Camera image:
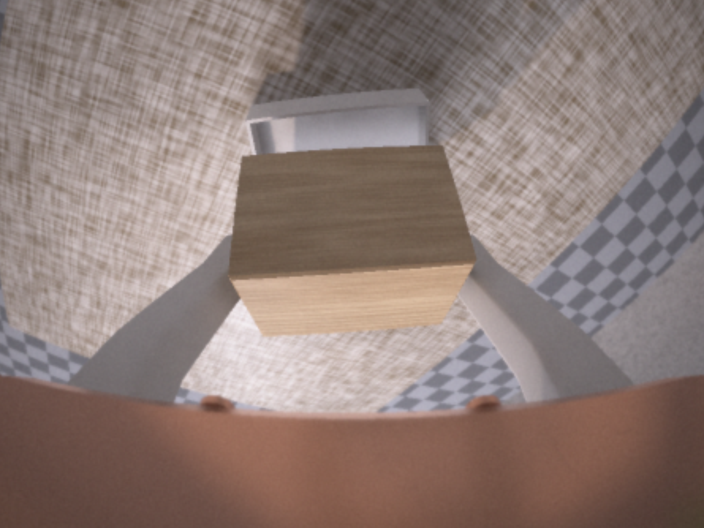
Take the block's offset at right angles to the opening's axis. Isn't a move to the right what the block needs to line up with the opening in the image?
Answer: Yes

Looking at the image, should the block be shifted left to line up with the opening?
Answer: No

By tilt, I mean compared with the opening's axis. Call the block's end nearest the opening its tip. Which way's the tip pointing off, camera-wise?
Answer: Toward the camera.

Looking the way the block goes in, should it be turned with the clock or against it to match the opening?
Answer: Against it

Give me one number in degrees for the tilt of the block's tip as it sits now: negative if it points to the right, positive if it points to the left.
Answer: -3°
